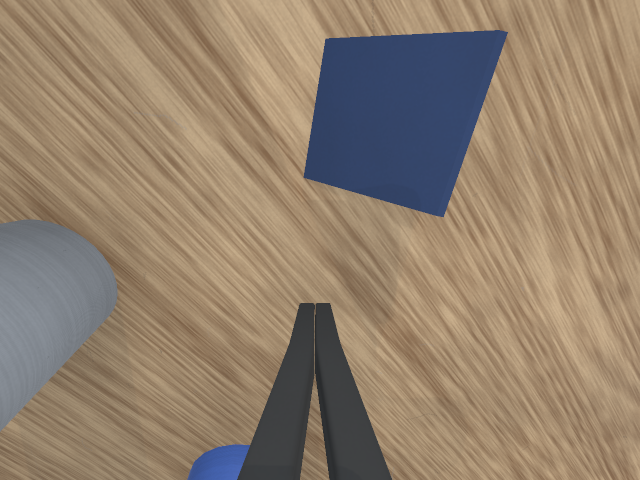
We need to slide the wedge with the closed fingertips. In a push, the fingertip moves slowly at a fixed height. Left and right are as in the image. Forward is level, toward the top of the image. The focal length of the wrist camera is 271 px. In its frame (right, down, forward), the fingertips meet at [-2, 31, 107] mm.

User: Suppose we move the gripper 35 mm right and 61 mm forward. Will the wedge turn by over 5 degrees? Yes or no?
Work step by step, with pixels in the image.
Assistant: The push goes from [314, 318] to [421, 157].
In the image, it goes mostly up.
The center of mass is at [393, 127].
The push's line passes right of the center of mass.
Pushing up, right of the center of mass, turns it counterclockwise.
Answer: Yes

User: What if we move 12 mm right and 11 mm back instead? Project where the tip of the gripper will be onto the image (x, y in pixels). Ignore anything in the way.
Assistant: [343, 339]
